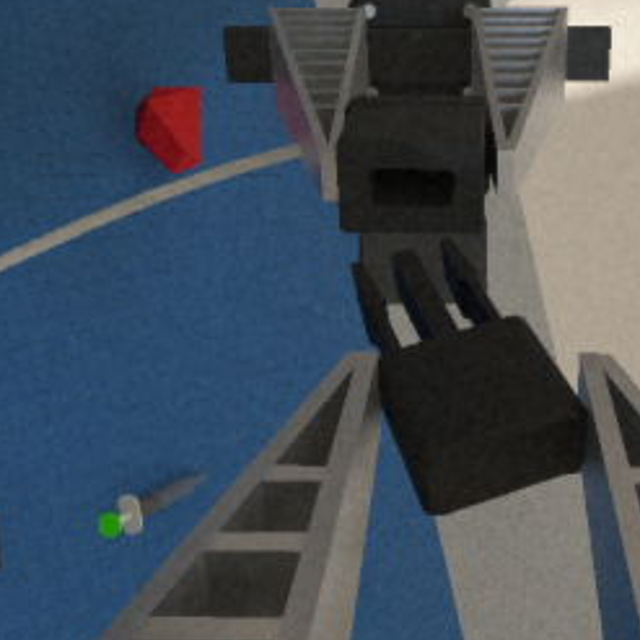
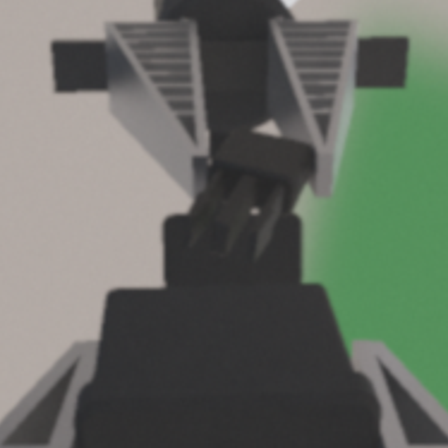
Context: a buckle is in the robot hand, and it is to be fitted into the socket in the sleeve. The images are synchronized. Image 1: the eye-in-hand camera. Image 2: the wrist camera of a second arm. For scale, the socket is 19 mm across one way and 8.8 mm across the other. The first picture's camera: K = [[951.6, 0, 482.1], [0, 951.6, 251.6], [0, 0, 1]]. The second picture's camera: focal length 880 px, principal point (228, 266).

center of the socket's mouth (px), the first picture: (410, 188)
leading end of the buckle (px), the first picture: (404, 270)
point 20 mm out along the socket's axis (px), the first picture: (403, 223)
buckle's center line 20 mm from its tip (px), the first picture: (442, 342)
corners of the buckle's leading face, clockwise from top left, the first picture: (350, 263), (450, 236), (455, 277), (358, 304)
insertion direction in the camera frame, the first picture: [0.00, -0.41, 0.91]
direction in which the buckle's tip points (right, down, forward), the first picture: [-0.34, -0.49, 0.80]
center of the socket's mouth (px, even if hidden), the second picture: (216, 349)
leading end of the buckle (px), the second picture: (219, 240)
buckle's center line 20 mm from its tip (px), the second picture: (244, 198)
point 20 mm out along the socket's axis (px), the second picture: (211, 289)
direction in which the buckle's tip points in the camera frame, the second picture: [-0.28, 0.51, -0.81]
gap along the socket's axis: 59.2 mm
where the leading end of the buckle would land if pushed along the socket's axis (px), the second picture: (238, 395)
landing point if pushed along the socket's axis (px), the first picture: (425, 152)

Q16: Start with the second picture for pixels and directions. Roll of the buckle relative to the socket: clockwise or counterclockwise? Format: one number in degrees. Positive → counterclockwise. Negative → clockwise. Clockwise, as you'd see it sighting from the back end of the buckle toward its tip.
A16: 7

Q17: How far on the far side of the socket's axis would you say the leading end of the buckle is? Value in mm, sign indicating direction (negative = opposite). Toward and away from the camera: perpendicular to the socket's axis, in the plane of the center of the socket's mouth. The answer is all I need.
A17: 8.5

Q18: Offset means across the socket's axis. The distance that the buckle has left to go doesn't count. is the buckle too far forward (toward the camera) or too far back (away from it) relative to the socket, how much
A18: too far back, 8.5 mm

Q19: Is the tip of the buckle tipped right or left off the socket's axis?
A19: left

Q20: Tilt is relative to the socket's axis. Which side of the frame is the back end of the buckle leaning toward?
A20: Right

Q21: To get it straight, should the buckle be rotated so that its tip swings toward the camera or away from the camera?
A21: Toward the camera

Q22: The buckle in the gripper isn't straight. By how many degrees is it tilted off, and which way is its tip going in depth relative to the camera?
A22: 5°, tip away from the camera

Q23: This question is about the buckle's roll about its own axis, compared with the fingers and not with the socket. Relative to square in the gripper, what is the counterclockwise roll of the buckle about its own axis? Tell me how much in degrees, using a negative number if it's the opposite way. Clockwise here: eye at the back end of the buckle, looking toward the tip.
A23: 6
